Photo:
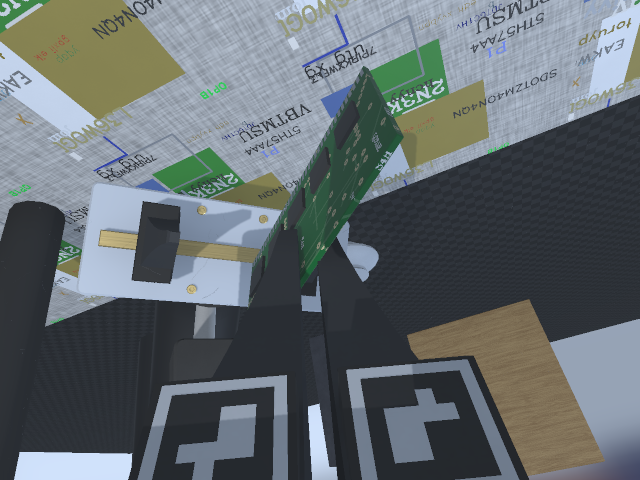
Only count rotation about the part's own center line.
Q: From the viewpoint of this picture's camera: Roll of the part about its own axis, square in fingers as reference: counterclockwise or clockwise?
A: Clockwise

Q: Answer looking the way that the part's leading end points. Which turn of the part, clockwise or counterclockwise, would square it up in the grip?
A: Counterclockwise

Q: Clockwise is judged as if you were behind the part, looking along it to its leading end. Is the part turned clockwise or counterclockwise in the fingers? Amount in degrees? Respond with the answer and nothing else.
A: Clockwise, 30 degrees

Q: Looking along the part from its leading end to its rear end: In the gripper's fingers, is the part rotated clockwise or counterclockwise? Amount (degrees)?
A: Counterclockwise, 30 degrees
